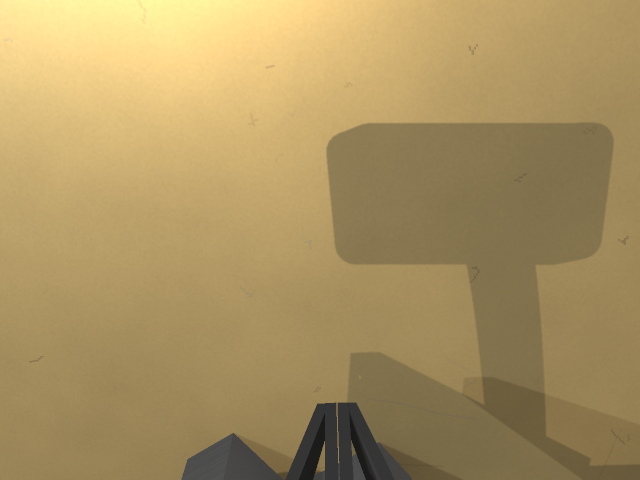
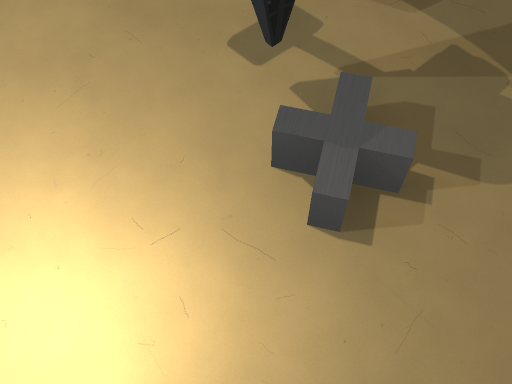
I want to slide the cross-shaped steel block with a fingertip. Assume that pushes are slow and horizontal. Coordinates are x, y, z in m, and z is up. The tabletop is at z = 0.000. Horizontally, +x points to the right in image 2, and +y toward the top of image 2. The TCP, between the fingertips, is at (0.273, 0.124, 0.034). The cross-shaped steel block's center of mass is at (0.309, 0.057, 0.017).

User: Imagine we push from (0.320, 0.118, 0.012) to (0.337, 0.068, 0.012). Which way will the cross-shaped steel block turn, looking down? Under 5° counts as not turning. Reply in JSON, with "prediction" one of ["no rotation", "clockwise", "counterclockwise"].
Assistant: {"prediction": "clockwise"}
